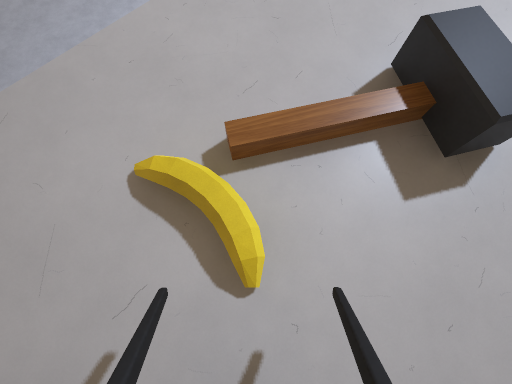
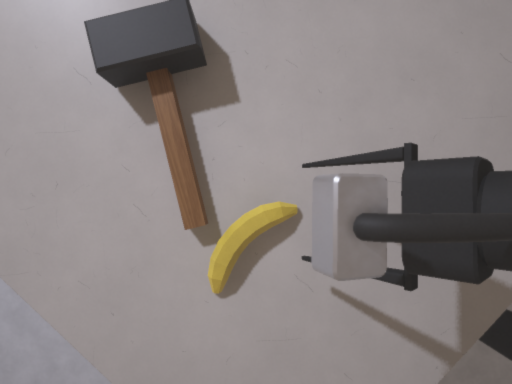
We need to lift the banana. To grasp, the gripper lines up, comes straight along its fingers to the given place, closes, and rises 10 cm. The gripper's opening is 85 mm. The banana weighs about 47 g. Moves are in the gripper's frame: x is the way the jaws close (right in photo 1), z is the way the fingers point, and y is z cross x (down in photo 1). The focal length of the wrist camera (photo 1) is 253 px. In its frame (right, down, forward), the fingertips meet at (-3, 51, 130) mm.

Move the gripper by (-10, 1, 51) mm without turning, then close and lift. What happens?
It's held firmly, and lifts cleanly.
